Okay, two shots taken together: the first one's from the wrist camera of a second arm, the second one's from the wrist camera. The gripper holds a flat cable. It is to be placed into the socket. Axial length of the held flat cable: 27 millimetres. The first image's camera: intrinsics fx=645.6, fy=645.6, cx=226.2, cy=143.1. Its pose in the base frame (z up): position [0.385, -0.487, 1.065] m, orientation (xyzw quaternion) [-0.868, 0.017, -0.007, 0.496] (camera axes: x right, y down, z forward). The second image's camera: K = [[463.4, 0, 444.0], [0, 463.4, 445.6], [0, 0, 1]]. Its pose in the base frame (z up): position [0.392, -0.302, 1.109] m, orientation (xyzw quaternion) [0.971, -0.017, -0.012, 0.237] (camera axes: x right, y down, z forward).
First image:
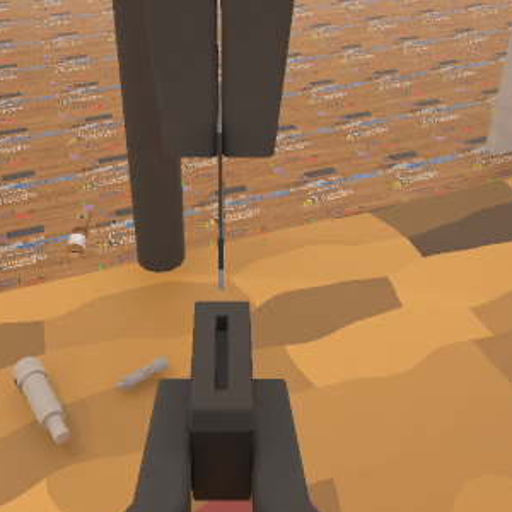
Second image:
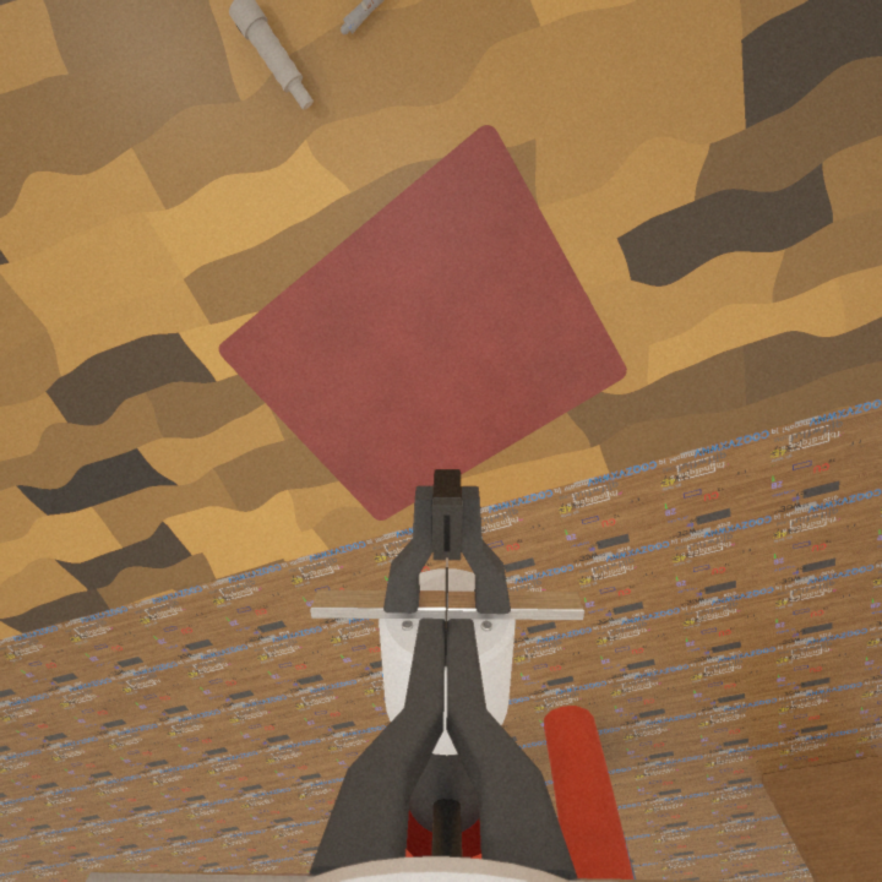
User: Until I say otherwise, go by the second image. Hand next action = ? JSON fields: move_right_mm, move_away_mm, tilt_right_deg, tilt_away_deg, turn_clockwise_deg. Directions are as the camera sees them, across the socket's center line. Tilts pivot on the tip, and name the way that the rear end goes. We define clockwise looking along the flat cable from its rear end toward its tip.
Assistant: {"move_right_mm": -0.1, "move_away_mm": 0.0, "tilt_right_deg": 0, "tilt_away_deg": 0, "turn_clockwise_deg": 0}
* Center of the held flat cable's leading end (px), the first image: (221, 256)
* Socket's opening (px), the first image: (221, 349)
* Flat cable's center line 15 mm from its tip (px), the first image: (220, 179)
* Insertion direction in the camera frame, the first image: [0.00, 0.86, 0.51]
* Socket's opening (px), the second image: (447, 534)
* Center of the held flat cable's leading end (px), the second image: (446, 576)
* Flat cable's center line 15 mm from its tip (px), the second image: (446, 613)
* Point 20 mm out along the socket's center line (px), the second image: (446, 573)
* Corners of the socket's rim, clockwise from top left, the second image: (444, 515), (450, 515), (450, 552), (444, 552)
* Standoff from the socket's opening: 21.4 mm
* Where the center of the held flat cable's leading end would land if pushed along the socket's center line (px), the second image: (447, 534)
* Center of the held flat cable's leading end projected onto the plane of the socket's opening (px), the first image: (222, 349)
